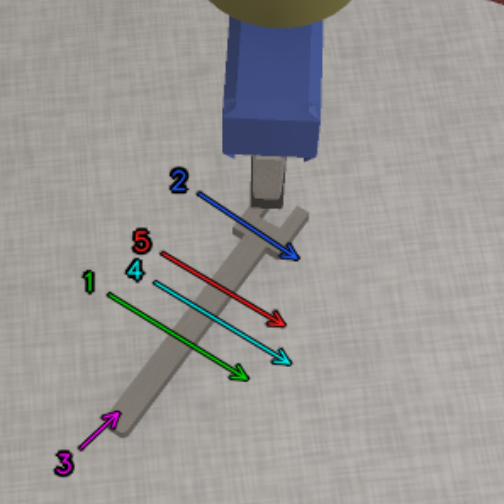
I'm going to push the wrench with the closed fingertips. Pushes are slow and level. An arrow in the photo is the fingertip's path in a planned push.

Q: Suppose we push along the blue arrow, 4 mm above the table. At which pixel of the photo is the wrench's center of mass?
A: [211, 301]

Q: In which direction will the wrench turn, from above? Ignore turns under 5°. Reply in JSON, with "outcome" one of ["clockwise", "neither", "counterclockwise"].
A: {"outcome": "clockwise"}
